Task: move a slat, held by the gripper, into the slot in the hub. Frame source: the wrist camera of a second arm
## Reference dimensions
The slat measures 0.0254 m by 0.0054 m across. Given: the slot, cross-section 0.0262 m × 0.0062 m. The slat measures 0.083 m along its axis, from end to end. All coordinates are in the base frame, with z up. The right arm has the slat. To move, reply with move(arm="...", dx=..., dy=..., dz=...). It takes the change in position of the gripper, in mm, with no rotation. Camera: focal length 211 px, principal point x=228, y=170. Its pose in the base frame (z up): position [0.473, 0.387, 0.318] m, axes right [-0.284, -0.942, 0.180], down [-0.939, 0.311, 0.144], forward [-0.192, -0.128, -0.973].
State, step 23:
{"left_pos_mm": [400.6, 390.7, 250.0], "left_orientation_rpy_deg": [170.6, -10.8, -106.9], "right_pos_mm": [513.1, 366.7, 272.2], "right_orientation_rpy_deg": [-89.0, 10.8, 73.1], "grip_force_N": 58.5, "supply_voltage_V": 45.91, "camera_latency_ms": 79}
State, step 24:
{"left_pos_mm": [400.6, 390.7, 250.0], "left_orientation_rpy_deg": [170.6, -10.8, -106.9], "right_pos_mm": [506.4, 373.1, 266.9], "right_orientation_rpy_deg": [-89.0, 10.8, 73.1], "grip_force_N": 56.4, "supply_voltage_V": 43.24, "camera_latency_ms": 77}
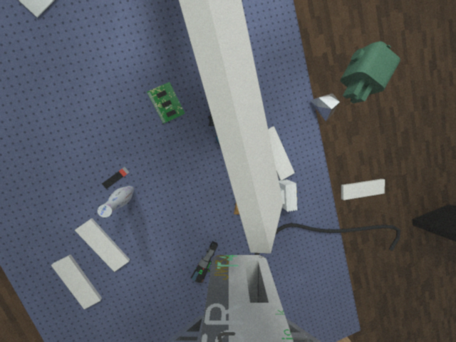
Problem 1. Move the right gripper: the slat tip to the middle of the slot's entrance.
move(arm="right", dx=-26.4, dy=8.0, dz=-13.1)
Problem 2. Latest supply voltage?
43.24 V
